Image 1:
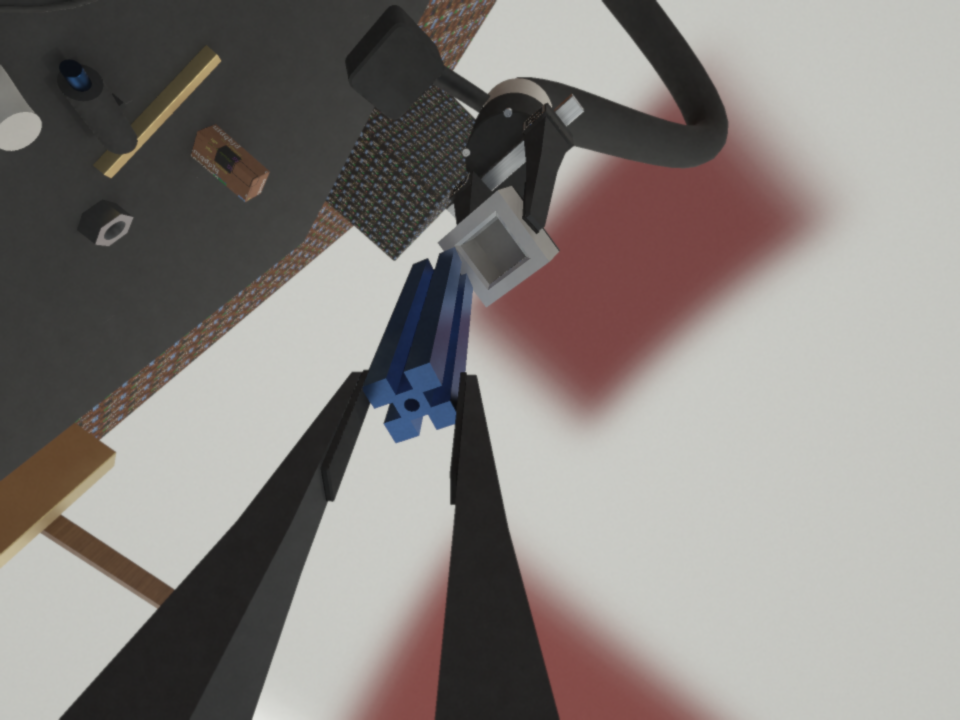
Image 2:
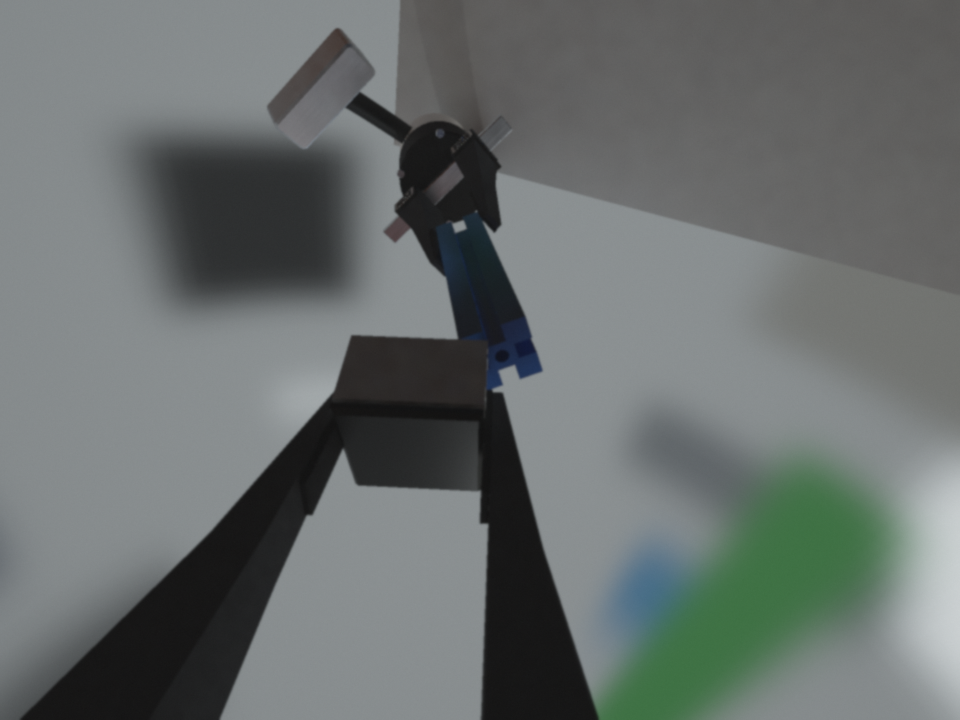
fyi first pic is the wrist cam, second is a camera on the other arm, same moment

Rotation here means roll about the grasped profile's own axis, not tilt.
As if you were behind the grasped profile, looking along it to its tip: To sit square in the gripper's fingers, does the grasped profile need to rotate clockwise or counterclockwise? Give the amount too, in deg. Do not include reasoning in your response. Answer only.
Clockwise, 24°
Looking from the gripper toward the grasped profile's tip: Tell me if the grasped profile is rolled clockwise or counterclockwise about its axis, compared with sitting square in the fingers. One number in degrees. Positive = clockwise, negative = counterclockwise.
-24
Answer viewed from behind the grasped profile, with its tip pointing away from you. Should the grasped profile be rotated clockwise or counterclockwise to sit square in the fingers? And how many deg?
Clockwise, 24°
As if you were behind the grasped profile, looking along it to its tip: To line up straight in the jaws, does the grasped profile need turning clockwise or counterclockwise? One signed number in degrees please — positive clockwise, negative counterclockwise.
24
